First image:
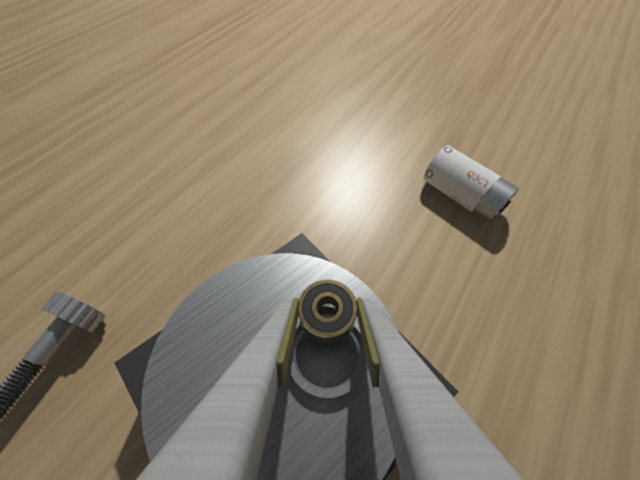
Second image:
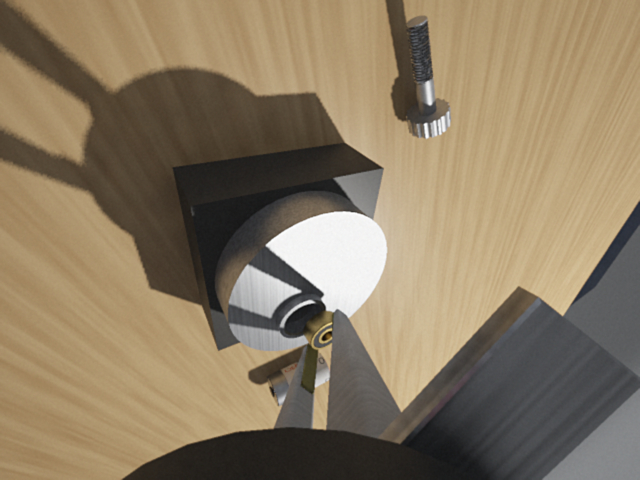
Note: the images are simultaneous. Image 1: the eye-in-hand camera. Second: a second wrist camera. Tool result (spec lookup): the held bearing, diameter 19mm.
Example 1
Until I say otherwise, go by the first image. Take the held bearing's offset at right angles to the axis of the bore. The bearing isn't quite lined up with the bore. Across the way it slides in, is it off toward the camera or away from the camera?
away
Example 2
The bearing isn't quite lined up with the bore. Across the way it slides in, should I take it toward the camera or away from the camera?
toward
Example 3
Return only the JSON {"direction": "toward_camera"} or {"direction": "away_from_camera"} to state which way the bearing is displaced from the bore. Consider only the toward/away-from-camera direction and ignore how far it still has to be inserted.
{"direction": "away_from_camera"}
